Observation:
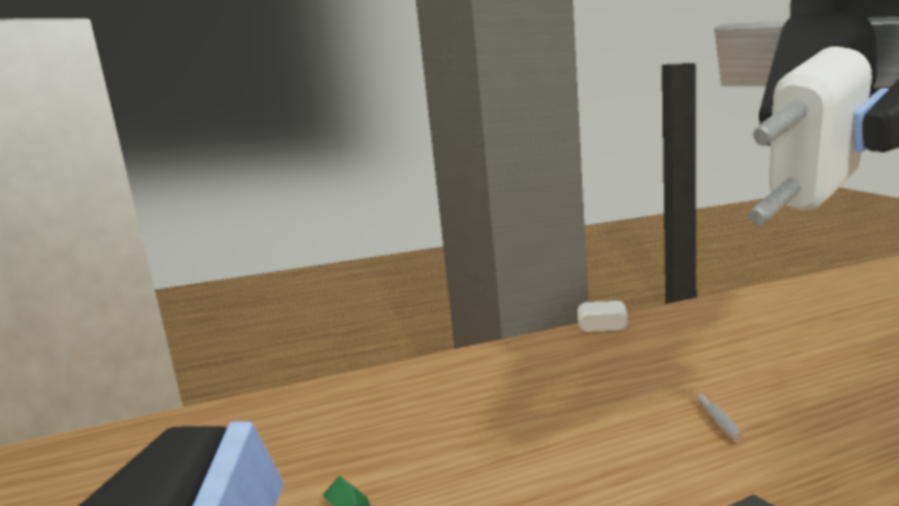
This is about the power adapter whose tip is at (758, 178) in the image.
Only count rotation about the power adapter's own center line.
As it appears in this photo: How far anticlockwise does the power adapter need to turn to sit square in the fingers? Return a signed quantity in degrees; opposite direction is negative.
10
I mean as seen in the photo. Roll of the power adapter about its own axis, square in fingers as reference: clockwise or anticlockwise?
Clockwise
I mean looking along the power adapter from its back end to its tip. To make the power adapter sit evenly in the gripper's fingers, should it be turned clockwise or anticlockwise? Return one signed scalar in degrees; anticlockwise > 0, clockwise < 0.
-10
